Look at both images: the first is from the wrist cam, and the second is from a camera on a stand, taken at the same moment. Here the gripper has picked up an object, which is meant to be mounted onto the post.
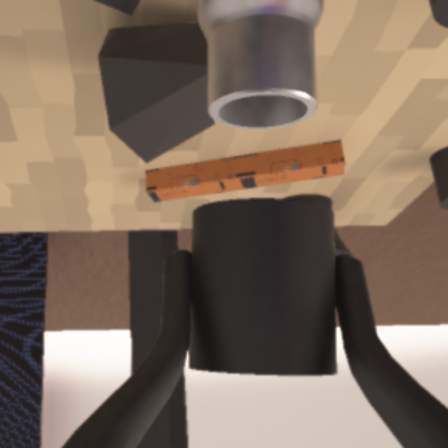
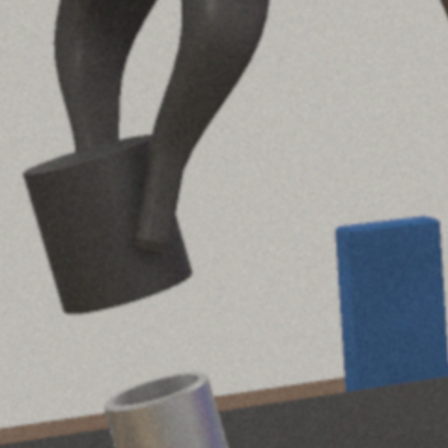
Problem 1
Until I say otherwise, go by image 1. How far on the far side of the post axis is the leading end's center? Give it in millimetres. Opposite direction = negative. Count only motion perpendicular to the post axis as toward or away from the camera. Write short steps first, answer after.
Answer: Image 1: leading end at (262, 213), post at (262, 112)
Image 2: leading end at (128, 293), post at (155, 389)
Let g be the gap along the axis, d the offset away from image 1's camera, and s the offset to the right in image 1
s ≈ -0.6 mm
In image 1 it looks 20.3 mm out along the axis: 0.93 g + 0.36 d = 20.3
In image 2 it looks -0.1 mm across the axis (right is positive): -0.83 d + 0.55 s = -0.1
Solving: g = 21.9 mm, d = -0.3 mm
Final answer: -0.3
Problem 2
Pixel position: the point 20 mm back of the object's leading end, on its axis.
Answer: (261, 312)
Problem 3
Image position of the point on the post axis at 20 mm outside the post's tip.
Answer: (265, 204)
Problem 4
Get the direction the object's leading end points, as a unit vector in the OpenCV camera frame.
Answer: [0.03, -0.98, 0.19]
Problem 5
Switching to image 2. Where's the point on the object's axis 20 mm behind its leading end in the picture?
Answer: (102, 204)
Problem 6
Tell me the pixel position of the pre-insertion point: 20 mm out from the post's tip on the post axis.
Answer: (131, 301)
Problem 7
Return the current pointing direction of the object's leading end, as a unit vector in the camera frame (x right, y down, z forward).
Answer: [0.26, 0.96, 0.10]
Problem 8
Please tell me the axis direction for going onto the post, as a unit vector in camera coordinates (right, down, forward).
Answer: [0.24, 0.96, 0.12]
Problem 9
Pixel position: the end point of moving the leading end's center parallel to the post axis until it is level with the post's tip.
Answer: (155, 389)
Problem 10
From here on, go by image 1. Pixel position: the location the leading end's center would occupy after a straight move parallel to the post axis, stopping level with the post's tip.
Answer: (259, 111)
